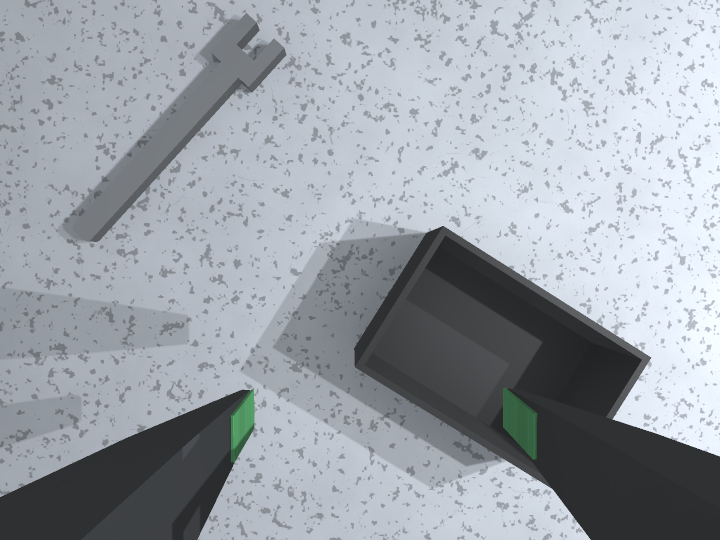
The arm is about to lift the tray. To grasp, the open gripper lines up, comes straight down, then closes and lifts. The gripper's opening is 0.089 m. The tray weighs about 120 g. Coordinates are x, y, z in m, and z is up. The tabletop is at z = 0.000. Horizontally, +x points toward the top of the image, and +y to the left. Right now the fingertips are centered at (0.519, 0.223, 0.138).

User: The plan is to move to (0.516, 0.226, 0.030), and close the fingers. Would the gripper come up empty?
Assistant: No

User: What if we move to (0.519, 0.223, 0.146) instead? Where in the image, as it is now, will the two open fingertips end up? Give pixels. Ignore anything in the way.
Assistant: (247, 417) and (510, 415)

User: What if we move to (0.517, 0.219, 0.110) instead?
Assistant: (279, 388) and (485, 387)

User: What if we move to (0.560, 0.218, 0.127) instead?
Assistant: (274, 292) and (504, 291)

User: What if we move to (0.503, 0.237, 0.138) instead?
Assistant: (214, 453) and (463, 450)
